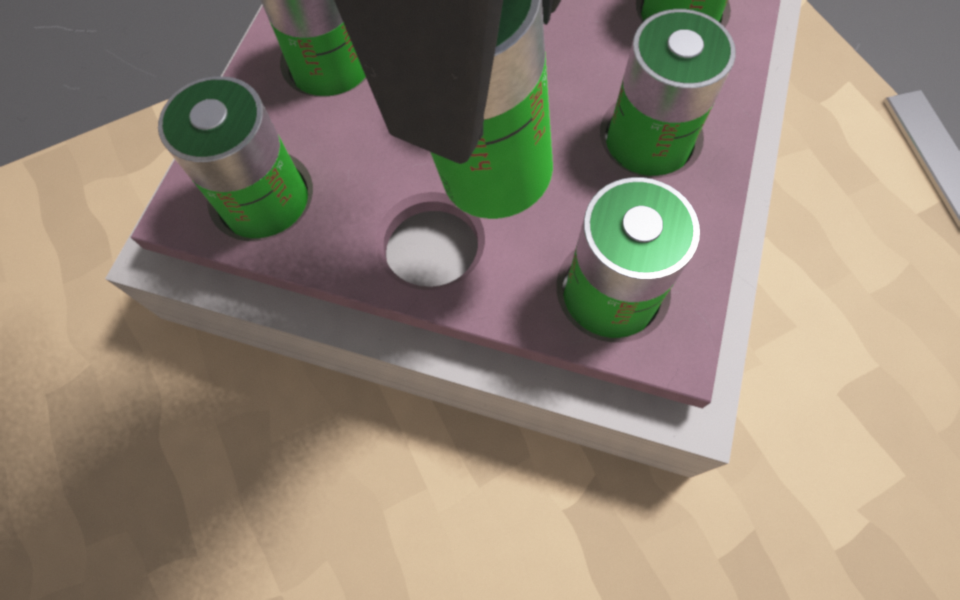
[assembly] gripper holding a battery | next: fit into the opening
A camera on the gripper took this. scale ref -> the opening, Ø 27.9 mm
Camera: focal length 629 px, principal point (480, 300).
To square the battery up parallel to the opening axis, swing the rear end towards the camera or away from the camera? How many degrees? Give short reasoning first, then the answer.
If it were straight, the battery would be seen about 34° from end-on
It's seen about 33° from end-on
Its rear end leans 34 - 33 = 1° towards the camera, so its tip points away from the camera
Final answer: Away, 1 deg
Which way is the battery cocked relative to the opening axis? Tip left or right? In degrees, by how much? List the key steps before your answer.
Tip at (496, 169)
10 mm back along its center line: (491, 145)
If it were straight, that would be at (496, 144)
The difference has a component of 5.8 px left
At about 4.59 px/mm, that's 5.8 / 4.59 = 1.3 mm
Its rear end leans asin(1.3 / 10) = 7° that way, so its tip points right
Final answer: Right, 7 deg
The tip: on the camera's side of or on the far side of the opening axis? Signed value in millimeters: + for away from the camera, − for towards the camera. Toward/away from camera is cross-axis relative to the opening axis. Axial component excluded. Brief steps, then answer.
Tip at (496, 169), opening at (430, 239)
Gap along the axis ≈ 38.1 mm
Pushed straight in, it lands at (496, 244)
Its miss has a component of 11.4 px towards the camera
Scale that way ≈ 3.09 px/mm
Offset = 11.4 / 3.09 = 3.7 mm
Final answer: -3.7
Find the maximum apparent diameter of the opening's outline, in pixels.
96 px
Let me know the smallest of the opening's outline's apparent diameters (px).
85 px
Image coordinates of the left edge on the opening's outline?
(382, 244)
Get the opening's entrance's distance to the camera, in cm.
18.4 cm
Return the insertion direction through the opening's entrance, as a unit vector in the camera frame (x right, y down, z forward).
[0.02, 0.37, 0.93]
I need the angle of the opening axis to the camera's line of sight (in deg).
28 deg
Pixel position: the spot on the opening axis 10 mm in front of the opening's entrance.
(426, 222)
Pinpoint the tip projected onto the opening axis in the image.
(414, 164)
